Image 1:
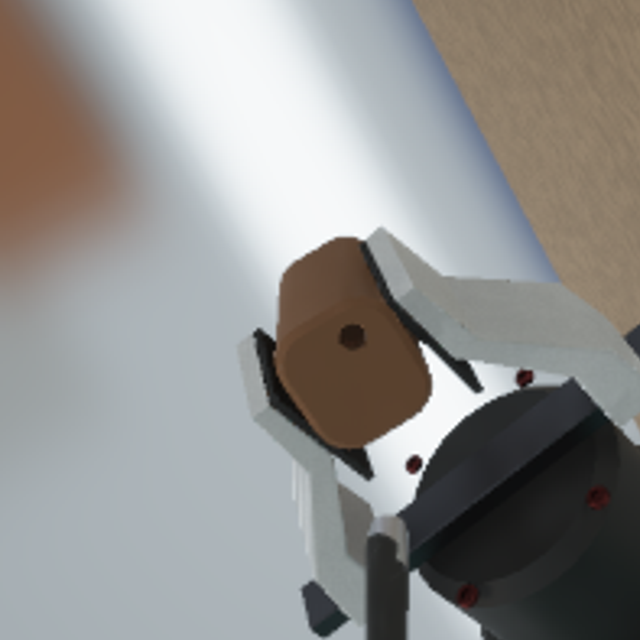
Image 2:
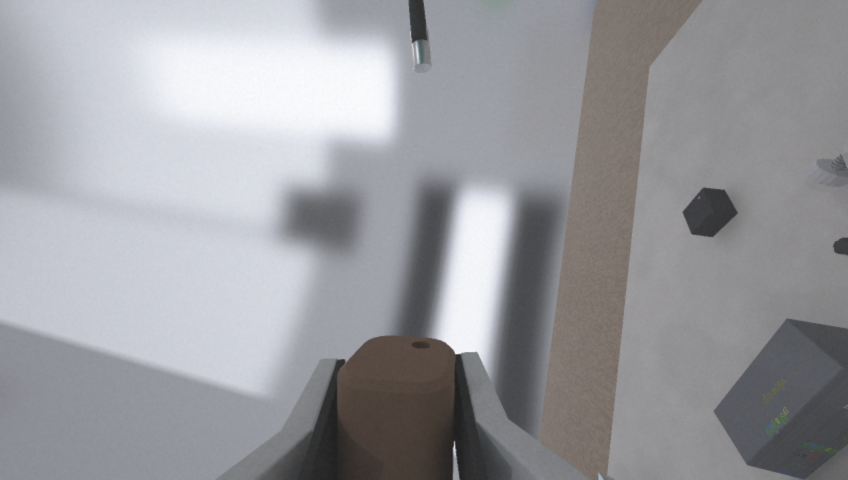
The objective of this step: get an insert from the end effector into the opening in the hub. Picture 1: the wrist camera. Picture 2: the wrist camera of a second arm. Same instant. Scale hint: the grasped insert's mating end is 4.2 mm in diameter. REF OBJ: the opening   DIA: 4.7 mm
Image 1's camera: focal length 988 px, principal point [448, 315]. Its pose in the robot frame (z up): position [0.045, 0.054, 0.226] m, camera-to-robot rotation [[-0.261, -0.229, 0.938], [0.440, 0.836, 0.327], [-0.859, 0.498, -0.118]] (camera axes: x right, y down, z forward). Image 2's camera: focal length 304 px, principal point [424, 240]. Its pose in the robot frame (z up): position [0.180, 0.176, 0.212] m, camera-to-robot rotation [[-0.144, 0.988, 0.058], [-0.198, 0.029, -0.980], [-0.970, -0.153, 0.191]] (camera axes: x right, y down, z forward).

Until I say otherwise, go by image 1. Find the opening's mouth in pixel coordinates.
[353, 337]
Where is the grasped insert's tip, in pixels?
[388, 529]
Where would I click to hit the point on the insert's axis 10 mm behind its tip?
[387, 584]
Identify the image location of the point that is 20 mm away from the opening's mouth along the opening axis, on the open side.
[360, 378]
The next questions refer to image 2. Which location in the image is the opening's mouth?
[421, 344]
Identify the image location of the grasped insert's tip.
[422, 68]
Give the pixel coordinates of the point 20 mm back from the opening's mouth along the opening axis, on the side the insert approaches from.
[422, 261]
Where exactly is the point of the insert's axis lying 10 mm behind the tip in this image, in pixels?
[418, 24]
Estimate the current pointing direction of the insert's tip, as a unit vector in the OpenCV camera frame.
[0.10, 0.99, 0.03]
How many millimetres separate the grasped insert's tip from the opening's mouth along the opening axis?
64.1 mm
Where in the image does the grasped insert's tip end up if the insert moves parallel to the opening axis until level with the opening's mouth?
[418, 346]
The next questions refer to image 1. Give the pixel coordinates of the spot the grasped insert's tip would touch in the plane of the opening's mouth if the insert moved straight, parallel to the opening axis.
[355, 345]
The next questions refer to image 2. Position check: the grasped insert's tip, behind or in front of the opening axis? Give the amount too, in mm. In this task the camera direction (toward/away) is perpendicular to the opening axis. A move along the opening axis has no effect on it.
1.4 mm in front
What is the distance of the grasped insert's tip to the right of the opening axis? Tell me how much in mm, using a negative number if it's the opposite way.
-0.7
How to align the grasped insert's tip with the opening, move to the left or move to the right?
right
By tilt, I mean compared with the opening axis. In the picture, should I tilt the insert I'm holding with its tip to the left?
Yes
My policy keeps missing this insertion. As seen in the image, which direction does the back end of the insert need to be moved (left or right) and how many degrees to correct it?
Right, 7 degrees
